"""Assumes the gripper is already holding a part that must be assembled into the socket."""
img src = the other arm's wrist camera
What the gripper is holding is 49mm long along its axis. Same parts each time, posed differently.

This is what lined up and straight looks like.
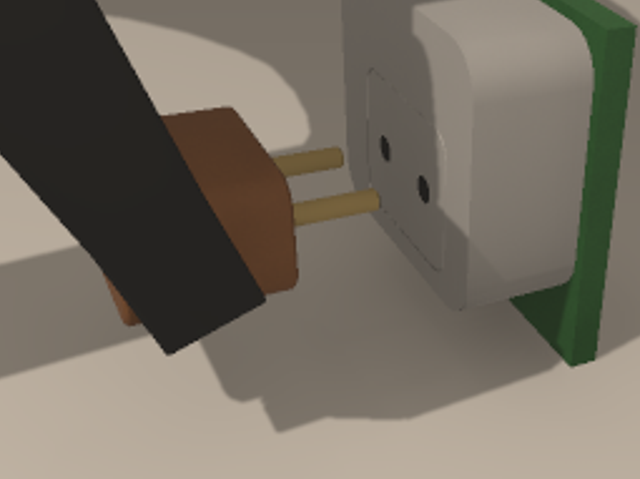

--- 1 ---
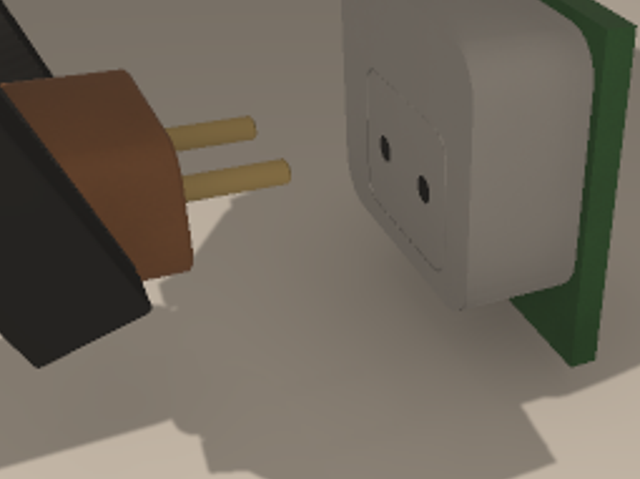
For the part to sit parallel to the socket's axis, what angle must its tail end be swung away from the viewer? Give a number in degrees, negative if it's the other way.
0
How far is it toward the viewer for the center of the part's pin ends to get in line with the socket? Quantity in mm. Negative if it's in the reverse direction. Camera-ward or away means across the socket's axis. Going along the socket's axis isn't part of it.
-12.7
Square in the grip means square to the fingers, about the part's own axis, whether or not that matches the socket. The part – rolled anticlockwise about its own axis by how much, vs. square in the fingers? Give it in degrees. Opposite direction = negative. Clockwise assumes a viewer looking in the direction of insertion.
10
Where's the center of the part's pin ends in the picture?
(270, 148)
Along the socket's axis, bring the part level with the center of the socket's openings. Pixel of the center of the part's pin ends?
(419, 123)

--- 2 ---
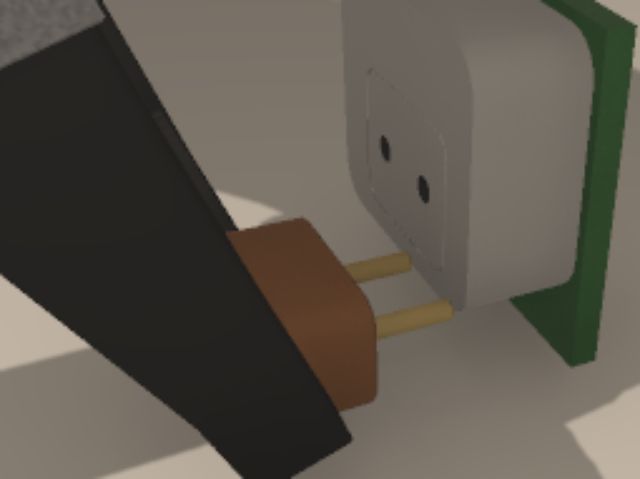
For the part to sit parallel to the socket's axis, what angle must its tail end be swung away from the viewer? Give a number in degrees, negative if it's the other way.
1
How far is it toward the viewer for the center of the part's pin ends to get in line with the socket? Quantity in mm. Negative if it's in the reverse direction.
-3.3
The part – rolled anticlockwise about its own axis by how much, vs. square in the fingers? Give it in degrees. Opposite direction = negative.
6
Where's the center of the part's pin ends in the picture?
(428, 284)
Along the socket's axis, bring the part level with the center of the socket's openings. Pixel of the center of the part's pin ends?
(435, 282)

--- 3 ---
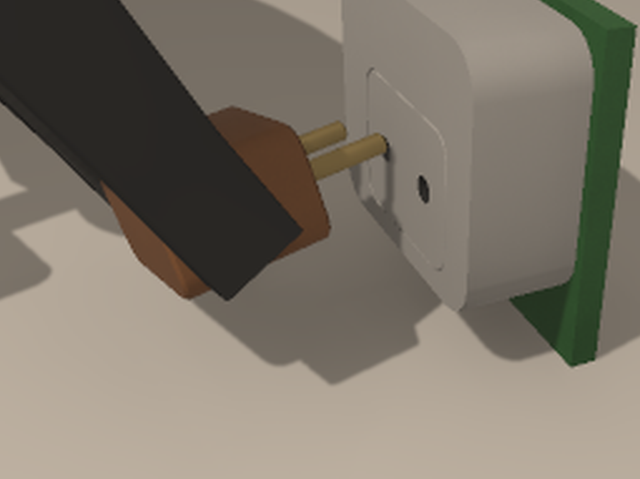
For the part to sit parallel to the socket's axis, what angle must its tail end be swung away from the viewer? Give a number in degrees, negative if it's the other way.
2
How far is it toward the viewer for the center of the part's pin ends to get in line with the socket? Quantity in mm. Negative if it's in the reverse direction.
13.1
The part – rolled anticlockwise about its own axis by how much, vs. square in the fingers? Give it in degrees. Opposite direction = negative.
0
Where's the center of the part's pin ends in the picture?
(362, 135)
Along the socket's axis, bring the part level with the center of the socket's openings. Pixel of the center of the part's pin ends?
(374, 133)

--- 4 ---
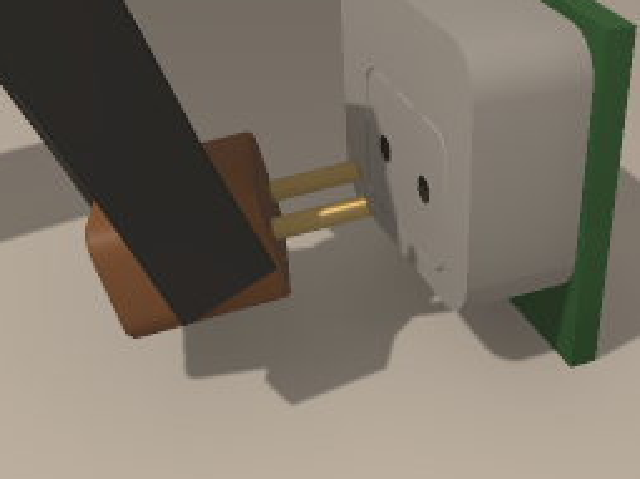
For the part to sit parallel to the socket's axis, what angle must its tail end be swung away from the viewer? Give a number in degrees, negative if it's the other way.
-19
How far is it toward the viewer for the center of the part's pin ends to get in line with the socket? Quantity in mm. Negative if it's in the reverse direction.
2.9
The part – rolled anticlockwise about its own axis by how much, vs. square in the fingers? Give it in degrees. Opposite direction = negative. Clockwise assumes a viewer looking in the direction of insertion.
-11
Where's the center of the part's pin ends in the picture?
(364, 186)
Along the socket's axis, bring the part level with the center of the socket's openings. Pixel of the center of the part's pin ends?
(400, 179)
